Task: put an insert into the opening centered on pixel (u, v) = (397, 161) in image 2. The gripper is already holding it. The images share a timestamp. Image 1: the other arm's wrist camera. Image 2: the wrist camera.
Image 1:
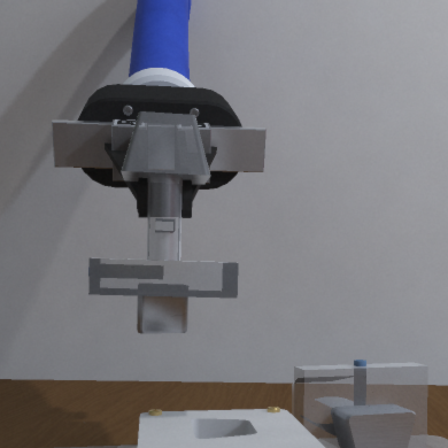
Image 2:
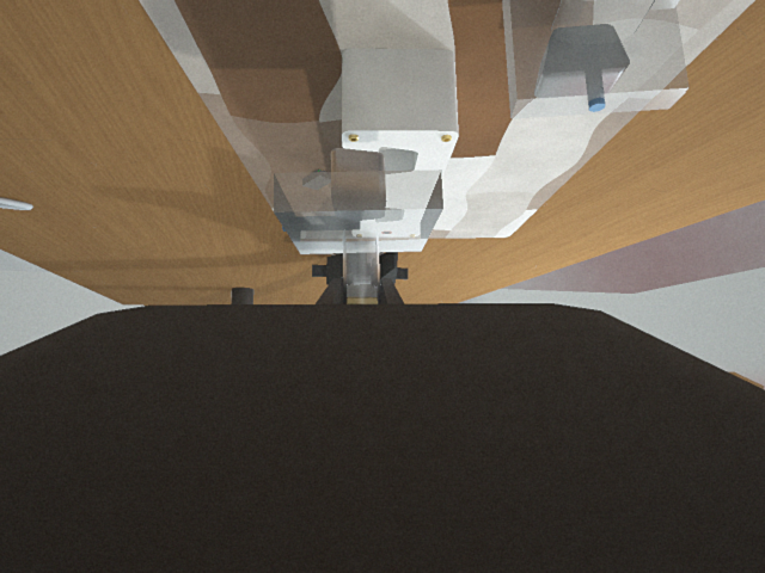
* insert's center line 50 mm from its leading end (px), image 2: (361, 293)
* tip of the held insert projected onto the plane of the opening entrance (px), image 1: (162, 400)
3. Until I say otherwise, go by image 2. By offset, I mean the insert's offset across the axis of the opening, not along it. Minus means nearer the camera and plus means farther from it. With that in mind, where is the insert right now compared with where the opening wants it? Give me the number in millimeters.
-56.0 mm
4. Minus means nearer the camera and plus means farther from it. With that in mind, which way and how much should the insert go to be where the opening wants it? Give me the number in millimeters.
+56.0 mm
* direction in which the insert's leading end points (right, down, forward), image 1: [-0.03, 1.00, 0.07]
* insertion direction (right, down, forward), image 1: [0.00, 1.00, 0.05]
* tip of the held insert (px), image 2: (358, 165)
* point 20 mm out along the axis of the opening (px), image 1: (223, 367)
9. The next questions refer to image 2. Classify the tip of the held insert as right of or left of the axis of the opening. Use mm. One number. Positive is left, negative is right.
+17.1
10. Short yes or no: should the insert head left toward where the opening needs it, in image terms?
No
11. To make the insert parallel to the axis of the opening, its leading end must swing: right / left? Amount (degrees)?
right, 1.3 deg
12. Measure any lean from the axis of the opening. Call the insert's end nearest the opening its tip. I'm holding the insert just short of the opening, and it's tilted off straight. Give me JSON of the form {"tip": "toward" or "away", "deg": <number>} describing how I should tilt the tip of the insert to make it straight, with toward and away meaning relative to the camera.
{"tip": "away", "deg": 1.6}
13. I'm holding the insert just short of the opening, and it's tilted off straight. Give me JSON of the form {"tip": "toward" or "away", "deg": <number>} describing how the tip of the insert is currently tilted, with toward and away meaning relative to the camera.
{"tip": "toward", "deg": 1.6}
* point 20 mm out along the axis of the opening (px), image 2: (397, 198)
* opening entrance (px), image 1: (223, 427)
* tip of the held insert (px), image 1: (162, 329)
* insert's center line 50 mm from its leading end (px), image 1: (164, 203)
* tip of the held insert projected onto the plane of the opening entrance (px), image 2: (358, 98)
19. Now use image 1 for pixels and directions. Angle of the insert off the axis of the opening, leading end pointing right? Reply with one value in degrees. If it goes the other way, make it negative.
-1.5
